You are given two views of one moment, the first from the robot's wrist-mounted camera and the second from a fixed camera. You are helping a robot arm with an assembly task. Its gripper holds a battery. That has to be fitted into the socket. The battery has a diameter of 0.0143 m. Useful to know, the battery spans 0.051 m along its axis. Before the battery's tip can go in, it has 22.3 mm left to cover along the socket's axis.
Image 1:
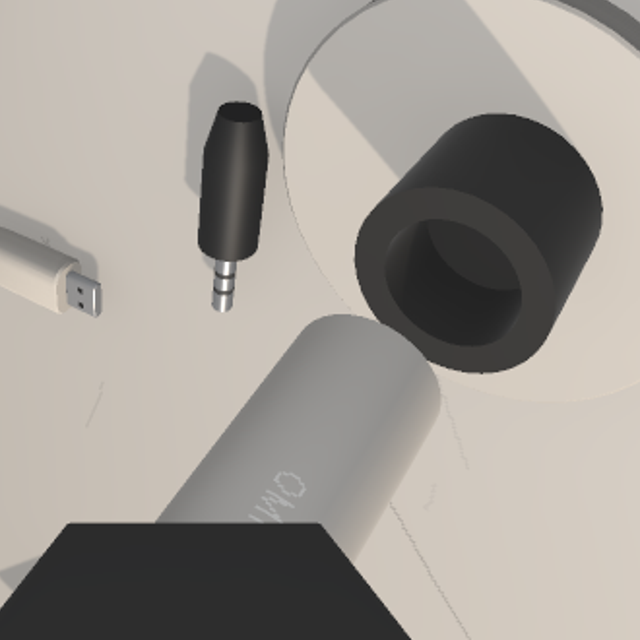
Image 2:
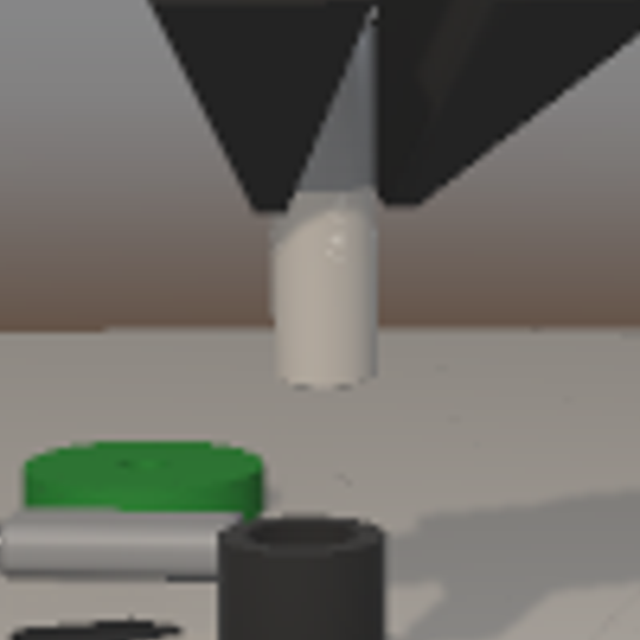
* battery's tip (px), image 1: (367, 378)
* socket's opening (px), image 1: (451, 285)
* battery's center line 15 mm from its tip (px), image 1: (290, 493)
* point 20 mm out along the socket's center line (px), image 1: (373, 393)
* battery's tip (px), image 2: (326, 376)
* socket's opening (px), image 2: (302, 534)
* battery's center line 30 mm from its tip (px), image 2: (323, 166)
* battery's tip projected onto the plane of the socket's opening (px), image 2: (327, 531)
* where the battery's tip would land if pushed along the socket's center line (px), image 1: (457, 256)
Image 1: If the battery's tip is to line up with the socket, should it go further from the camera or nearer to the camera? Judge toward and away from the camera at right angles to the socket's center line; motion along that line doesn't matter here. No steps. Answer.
further
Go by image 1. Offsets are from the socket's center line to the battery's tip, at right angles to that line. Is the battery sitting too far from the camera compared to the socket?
No
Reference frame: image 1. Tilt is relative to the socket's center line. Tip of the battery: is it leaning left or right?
Left.
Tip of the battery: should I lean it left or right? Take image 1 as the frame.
Right.
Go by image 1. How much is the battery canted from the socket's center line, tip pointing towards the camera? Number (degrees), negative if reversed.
1
